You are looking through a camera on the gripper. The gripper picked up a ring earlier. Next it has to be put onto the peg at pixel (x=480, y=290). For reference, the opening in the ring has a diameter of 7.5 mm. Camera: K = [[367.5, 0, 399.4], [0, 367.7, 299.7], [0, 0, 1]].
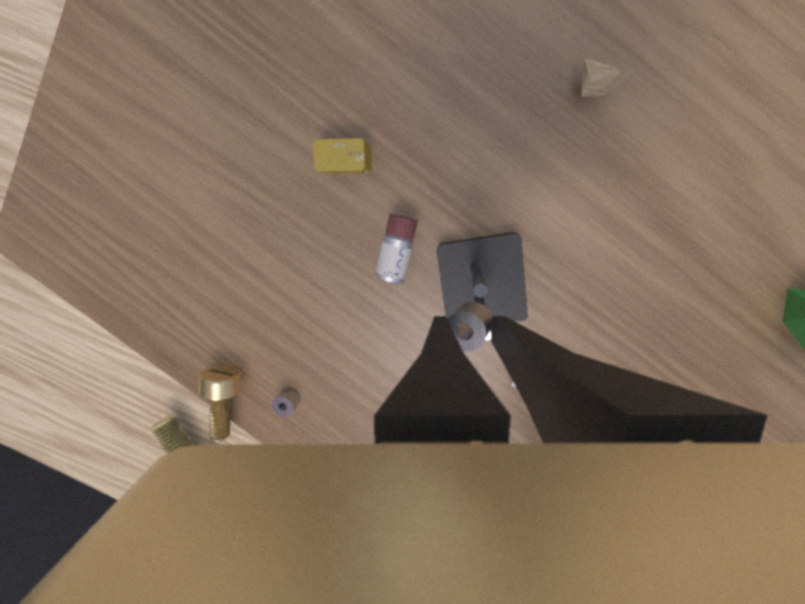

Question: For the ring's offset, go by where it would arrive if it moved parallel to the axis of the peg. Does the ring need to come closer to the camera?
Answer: Yes.

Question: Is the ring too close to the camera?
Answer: No.

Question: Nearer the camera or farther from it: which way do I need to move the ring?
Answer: Nearer the camera.

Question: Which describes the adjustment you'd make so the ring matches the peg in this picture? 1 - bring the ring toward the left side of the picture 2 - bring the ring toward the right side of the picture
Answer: 2

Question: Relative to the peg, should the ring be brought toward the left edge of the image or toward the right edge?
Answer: It should be brought toward the right edge.

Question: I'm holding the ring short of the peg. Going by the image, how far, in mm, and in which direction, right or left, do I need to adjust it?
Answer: 5.5 mm, right

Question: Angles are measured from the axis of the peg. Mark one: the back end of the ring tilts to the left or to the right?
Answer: left

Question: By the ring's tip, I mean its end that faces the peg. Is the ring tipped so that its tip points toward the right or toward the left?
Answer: Its tip points toward the right.
